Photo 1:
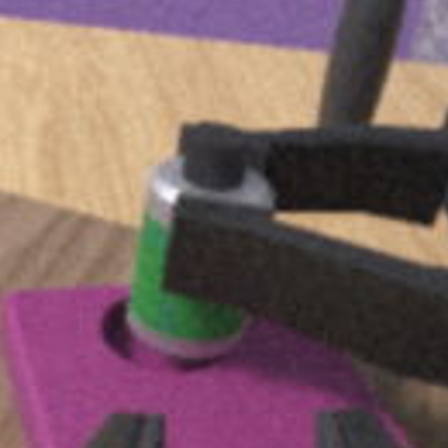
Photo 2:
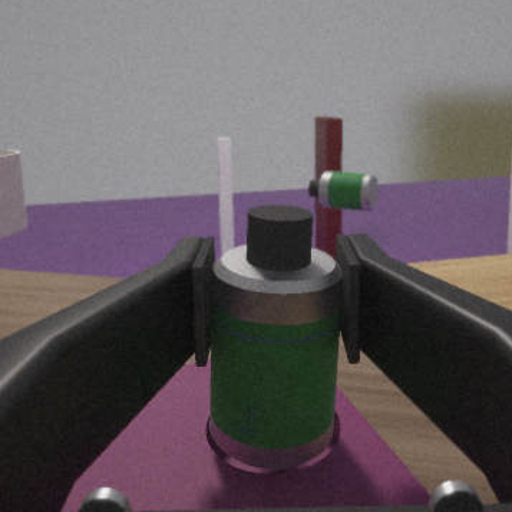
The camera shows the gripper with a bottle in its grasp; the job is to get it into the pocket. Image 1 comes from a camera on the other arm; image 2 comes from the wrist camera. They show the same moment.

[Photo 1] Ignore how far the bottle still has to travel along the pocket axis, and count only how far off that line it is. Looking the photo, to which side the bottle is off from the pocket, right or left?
Right

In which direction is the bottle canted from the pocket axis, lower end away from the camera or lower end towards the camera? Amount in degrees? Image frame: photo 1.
3 degrees towards
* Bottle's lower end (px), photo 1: (184, 329)
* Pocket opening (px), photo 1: (165, 331)
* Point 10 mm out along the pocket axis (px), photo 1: (171, 302)
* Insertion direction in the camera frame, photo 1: [-0.18, 0.81, 0.55]
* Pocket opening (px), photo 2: (273, 423)
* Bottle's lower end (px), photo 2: (271, 429)
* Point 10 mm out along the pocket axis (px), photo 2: (272, 389)
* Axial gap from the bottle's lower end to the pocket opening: 1.9 mm
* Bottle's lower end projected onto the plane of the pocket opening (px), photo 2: (271, 436)
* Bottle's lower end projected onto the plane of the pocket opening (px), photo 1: (183, 334)
